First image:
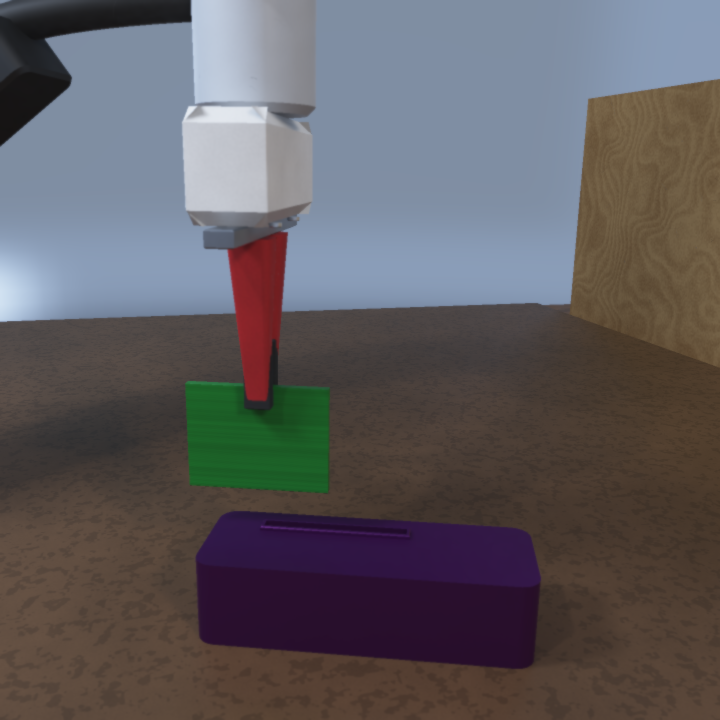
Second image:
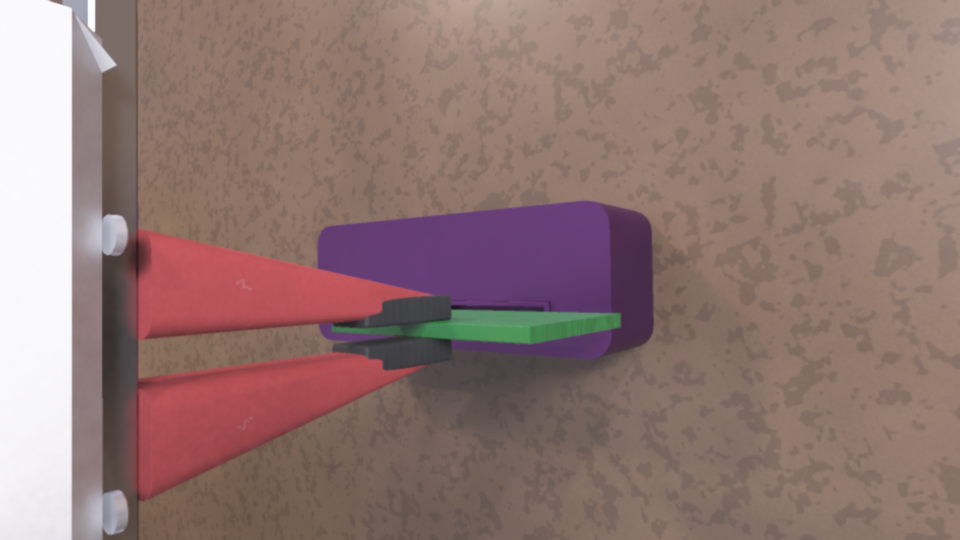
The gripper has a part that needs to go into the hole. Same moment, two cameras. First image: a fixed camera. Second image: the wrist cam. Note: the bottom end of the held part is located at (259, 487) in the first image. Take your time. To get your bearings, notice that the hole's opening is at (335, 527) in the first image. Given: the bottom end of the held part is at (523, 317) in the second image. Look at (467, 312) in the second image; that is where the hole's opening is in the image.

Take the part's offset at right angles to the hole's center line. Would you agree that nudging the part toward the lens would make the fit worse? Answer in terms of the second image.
Yes
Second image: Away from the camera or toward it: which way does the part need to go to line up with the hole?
away
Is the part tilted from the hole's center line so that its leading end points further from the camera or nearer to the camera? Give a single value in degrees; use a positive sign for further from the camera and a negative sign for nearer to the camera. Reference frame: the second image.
0
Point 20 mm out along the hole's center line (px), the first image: (335, 482)
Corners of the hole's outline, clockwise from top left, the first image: (266, 520), (407, 529), (406, 534), (264, 525)
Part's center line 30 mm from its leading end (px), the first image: (257, 418)
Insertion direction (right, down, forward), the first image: [-0.02, 0.97, 0.25]
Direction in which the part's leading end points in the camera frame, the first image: [-0.02, 0.97, 0.25]
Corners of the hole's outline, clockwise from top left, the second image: (403, 304), (544, 306), (544, 321), (403, 316)
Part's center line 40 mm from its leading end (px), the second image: (429, 328)
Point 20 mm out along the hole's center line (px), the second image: (427, 315)
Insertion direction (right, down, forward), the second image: [0.59, 0.01, 0.81]
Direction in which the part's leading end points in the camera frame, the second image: [0.59, 0.01, 0.81]
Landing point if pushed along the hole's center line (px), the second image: (551, 314)
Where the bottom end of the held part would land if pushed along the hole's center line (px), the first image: (259, 522)
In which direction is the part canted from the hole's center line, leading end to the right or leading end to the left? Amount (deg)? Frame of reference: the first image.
0°
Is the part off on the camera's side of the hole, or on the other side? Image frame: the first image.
the other side
